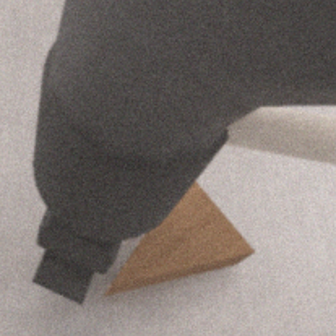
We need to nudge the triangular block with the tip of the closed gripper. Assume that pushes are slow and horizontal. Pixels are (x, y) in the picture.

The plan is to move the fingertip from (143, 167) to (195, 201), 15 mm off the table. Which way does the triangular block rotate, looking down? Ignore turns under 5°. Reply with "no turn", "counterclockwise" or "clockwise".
clockwise
